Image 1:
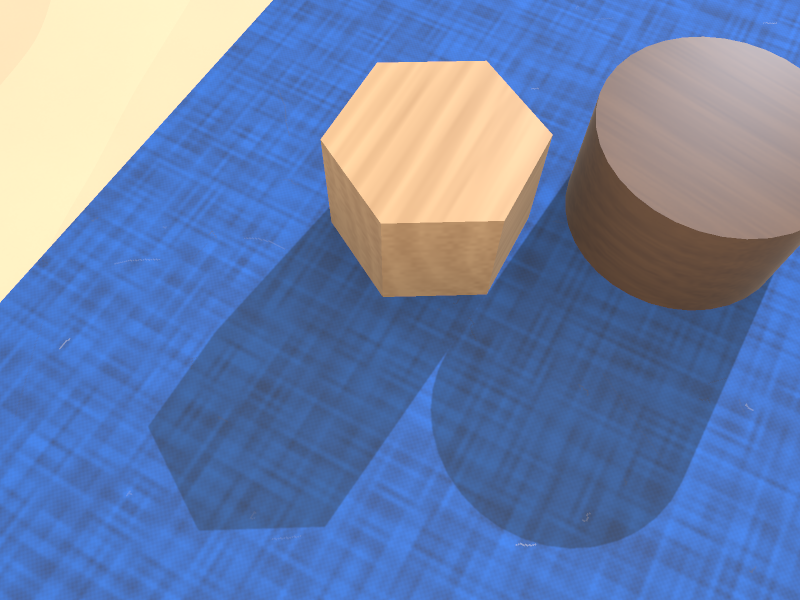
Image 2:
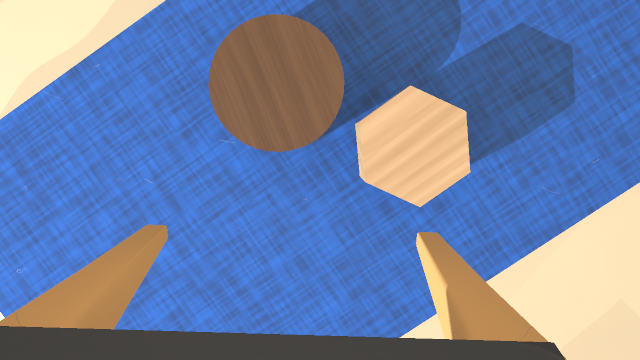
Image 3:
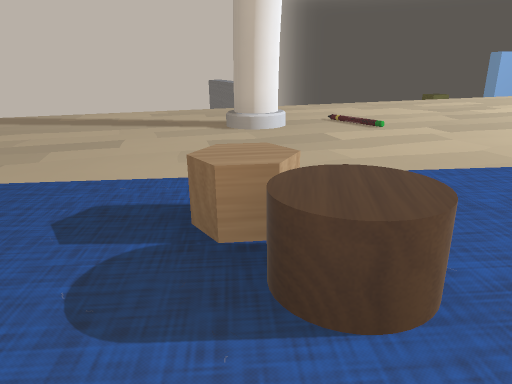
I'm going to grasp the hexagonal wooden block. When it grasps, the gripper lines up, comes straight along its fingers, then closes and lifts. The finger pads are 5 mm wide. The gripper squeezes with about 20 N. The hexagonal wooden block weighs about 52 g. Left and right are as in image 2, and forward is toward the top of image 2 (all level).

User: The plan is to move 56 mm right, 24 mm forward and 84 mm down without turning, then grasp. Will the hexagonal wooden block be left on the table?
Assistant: Yes

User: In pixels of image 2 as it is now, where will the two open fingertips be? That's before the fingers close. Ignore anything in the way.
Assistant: [340, 149] and [501, 153]

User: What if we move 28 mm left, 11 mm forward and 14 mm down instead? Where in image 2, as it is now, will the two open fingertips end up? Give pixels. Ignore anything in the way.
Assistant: [98, 192] and [326, 198]

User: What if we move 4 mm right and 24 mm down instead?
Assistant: [200, 219] and [414, 224]

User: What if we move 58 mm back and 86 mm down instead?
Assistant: [227, 314] and [382, 319]

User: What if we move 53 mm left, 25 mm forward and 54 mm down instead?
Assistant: [82, 148] and [265, 153]

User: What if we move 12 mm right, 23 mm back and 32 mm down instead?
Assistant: [228, 277] and [431, 282]

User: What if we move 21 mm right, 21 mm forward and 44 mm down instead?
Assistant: [254, 158] and [449, 163]

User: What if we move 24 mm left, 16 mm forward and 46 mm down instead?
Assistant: [144, 170] and [335, 175]
